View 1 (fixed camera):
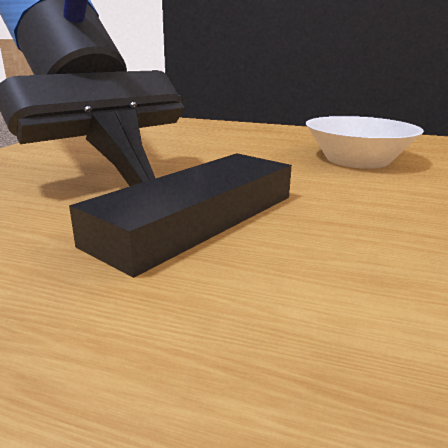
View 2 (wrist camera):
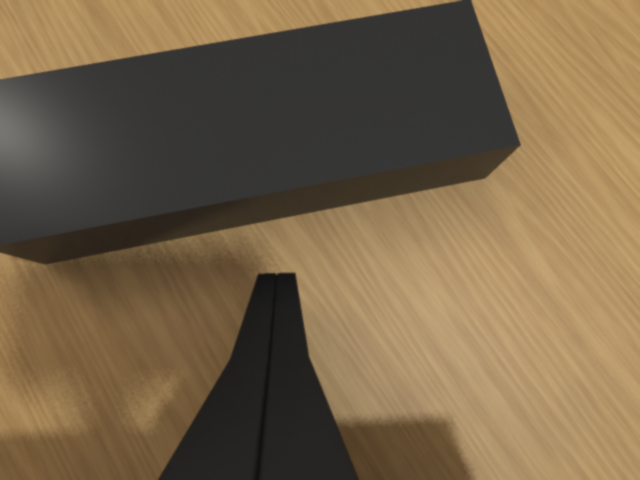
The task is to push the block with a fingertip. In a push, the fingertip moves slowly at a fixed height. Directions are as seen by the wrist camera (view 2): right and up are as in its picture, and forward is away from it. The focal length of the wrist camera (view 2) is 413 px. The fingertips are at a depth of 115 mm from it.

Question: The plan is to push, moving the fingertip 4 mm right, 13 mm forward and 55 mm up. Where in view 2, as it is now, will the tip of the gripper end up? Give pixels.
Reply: (296, 111)

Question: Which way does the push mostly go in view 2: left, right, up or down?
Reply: up

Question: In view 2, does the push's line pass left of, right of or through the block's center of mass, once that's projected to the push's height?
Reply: Right of it

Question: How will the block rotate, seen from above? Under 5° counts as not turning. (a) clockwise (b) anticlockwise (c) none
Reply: b
